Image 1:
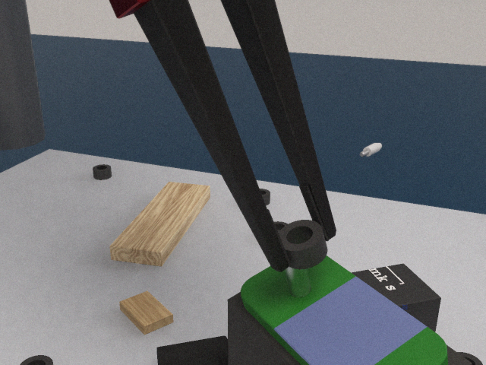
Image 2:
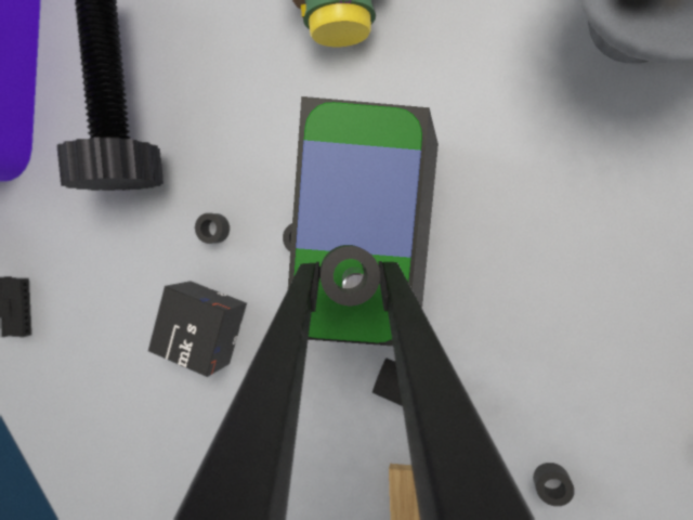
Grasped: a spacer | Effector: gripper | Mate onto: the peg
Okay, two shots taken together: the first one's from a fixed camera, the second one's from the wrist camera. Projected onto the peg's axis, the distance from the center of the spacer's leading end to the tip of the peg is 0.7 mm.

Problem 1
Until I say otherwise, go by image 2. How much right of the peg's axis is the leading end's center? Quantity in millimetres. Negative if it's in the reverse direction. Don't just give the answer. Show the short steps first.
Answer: Leading end at (347, 272), peg at (356, 286)
Gap along the axis ≈ 0.7 mm
Pushed straight on, it lands at (347, 272)
Its miss has a component of 9.0 px left
Scale that way ≈ 3.38 px/mm
Offset = 9.0 / 3.38 = 2.7 mm
Answer: -2.7

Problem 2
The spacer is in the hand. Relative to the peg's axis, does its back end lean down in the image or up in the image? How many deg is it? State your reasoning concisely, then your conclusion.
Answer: Leading end at (347, 272)
10 mm back along its center line: (350, 276)
If it were straight, that would be at (348, 276)
The difference has a component of 0.3 px up in the image
At about 3.66 px/mm, that's 0.3 / 3.66 = 0.1 mm
Its back end leans asin(0.1 / 10) = 1° that way, so its leading end points down in the image
Answer: 1° up

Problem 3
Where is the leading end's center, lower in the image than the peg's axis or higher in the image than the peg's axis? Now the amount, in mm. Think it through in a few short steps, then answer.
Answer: Leading end at (347, 272), peg at (356, 286)
Gap along the axis ≈ 0.7 mm
Pushed straight on, it lands at (347, 272)
Its miss has a component of 14.6 px up in the image
Scale that way ≈ 3.36 px/mm
Offset = 14.6 / 3.36 = 4.3 mm
Answer: 4.3 mm higher
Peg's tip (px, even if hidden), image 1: (292, 254)
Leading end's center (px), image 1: (305, 253)
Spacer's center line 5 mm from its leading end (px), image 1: (301, 243)
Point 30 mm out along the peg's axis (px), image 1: (276, 185)
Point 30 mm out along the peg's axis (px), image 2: (361, 306)
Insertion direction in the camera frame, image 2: [-0.02, -0.09, 1.00]
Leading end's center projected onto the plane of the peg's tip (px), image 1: (305, 255)

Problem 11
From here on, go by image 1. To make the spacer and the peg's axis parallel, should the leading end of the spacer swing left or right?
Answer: Left

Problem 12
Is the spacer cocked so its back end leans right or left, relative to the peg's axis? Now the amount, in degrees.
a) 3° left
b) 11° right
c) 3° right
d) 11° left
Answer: a
